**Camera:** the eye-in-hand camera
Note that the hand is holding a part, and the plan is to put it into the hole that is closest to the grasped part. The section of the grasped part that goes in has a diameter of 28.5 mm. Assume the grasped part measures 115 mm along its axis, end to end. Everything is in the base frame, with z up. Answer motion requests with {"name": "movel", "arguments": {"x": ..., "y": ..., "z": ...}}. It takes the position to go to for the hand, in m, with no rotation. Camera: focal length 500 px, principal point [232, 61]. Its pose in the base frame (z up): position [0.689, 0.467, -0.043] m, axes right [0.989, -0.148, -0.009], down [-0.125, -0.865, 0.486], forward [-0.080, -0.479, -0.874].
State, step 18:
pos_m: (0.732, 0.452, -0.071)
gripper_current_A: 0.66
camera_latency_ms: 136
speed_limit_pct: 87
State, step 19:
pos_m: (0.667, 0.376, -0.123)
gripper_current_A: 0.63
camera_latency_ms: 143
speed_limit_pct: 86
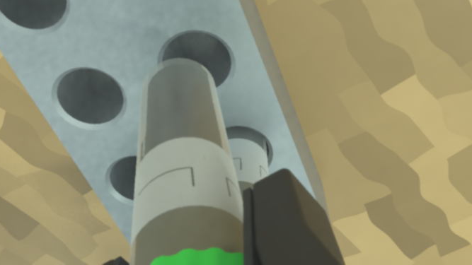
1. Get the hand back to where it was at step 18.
{"name": "movel", "arguments": {"x": 0.732, "y": 0.452, "z": -0.071}}
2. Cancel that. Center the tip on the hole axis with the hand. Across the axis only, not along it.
{"name": "movel", "arguments": {"x": 0.671, "y": 0.371, "z": -0.123}}
